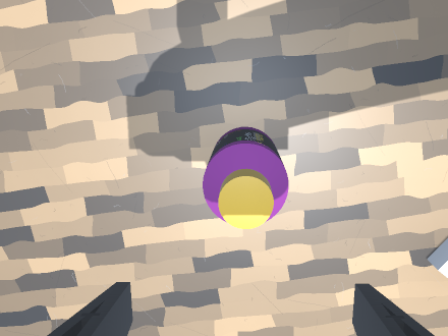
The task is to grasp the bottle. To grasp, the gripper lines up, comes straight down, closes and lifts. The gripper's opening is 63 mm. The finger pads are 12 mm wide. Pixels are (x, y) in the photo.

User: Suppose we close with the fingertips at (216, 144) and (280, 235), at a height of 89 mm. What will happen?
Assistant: It's held firmly, and lifts cleanly.
